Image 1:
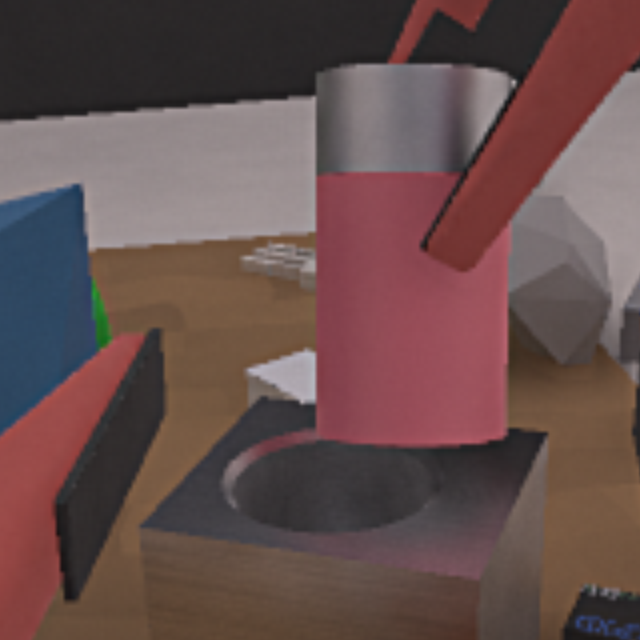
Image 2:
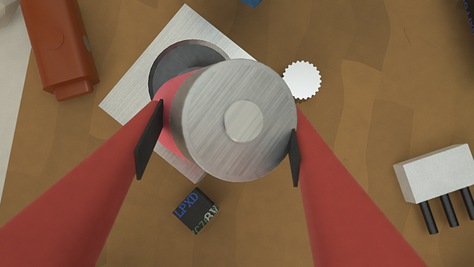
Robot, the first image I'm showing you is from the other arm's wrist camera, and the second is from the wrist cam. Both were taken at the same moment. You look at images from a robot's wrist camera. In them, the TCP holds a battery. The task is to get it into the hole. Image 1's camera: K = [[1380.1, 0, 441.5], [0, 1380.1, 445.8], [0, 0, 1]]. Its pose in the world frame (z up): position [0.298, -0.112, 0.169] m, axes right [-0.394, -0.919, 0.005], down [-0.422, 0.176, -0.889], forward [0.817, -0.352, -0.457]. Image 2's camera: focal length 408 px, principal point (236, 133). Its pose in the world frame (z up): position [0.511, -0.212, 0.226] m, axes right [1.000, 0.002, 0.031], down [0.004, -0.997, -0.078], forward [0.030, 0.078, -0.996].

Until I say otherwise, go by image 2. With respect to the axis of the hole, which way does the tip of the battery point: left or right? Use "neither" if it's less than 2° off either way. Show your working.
Tip at (190, 115)
50 mm back along its center line: (229, 119)
If it were straight, that would be at (176, 93)
The difference has a component of 53.2 px right
At about 3.48 px/mm, that's 53.2 / 3.48 = 15.3 mm
Its top leans asin(15.3 / 50) = 18° that way, so its tip points left
=> left
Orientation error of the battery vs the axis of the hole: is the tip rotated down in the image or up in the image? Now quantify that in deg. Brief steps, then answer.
Tip at (190, 115)
50 mm back along its center line: (229, 119)
If it were straight, that would be at (176, 93)
The difference has a component of 24.0 px down in the image
At about 3.45 px/mm, that's 24.0 / 3.45 = 7.0 mm
Its top leans asin(7.0 / 50) = 8° that way, so its tip points up in the image
=> 8° up
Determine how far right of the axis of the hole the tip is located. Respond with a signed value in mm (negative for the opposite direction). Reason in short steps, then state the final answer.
Tip at (190, 115), hole at (193, 83)
Gap along the axis ≈ 5.6 mm
Pushed straight in, it lands at (191, 117)
Its miss has a component of 1.4 px left
Scale that way ≈ 2.38 px/mm
Offset = 1.4 / 2.38 = 0.6 mm
=> -0.6
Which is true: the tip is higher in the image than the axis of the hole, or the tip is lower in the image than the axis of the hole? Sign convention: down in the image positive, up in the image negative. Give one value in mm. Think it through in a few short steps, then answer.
Tip at (190, 115), hole at (193, 83)
Gap along the axis ≈ 5.6 mm
Pushed straight in, it lands at (191, 117)
Its miss has a component of 33.7 px down in the image
Scale that way ≈ 2.35 px/mm
Offset = 33.7 / 2.35 = 14.3 mm
=> 14.3
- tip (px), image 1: (410, 435)
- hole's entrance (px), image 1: (333, 477)
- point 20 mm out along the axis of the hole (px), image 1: (329, 371)
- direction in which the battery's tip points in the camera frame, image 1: [-0.01, 0.99, 0.13]
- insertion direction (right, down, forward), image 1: [-0.01, 0.89, 0.46]
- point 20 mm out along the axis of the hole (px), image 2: (189, 72)
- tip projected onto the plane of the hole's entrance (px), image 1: (411, 463)
